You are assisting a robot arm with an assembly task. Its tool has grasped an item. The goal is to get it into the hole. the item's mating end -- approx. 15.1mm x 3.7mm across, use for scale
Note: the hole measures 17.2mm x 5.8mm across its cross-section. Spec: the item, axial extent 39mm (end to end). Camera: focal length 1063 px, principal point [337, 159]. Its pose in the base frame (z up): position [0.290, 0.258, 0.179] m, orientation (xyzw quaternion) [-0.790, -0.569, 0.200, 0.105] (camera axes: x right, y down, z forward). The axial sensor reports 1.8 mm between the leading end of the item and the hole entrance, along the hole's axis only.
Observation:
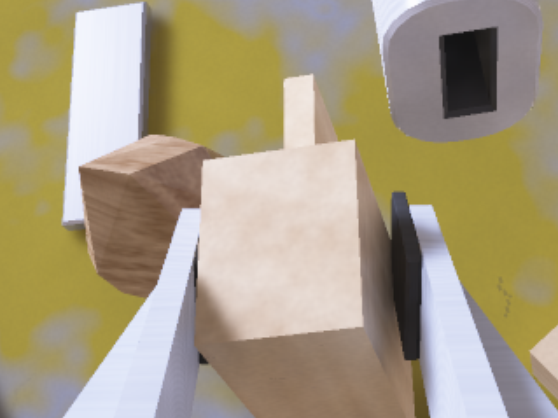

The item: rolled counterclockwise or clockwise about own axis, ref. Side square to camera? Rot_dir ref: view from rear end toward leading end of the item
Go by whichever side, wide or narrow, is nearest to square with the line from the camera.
counterclockwise
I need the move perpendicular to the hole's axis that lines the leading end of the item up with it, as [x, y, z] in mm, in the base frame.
[3.3, 20.3, -2.6]
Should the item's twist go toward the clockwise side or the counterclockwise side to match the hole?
clockwise
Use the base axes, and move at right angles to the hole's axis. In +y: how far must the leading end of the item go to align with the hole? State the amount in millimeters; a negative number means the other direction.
20.3
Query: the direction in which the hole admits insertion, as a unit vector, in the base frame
[-0.98, 0.14, -0.12]
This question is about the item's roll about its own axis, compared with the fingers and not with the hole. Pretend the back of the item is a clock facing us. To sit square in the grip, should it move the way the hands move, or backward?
It should move the way the hands move, 13°.
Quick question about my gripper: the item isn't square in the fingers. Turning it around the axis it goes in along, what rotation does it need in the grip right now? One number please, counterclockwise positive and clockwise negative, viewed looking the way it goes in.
-13°
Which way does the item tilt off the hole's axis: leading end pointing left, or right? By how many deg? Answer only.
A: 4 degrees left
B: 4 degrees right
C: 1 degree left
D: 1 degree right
B
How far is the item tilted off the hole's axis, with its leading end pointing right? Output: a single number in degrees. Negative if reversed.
4
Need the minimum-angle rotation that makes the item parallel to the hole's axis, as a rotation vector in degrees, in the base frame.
[0, 2, 4]
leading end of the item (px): [312, 109]
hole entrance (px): [469, 75]
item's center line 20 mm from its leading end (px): [315, 246]
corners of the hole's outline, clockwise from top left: [444, 38], [491, 31], [491, 108], [448, 115]
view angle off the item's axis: 55 degrees
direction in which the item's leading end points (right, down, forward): [-0.03, -0.84, 0.54]
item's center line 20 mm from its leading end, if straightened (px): [328, 246]
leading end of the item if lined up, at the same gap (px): [471, 86]
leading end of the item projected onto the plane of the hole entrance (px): [310, 97]
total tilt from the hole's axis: 5 degrees
